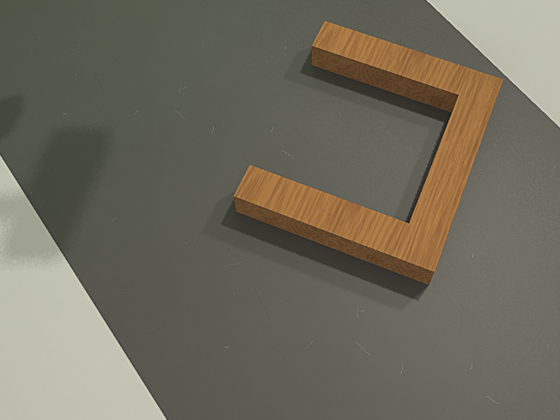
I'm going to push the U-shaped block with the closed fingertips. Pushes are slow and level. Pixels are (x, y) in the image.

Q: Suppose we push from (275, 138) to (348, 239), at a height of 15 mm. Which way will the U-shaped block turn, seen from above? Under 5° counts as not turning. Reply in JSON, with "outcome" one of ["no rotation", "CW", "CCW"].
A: {"outcome": "CCW"}
